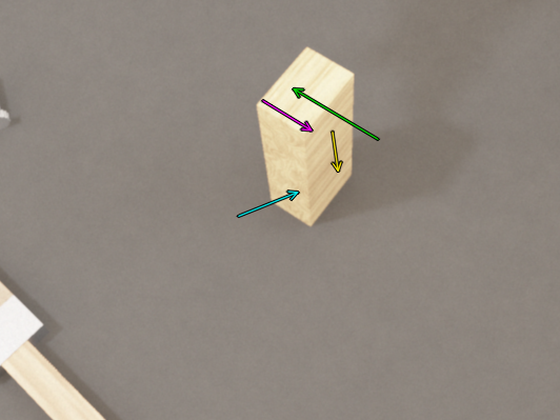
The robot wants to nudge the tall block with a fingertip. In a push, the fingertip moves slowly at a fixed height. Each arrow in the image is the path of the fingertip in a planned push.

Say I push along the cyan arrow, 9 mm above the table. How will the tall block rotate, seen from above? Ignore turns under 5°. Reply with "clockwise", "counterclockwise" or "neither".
neither
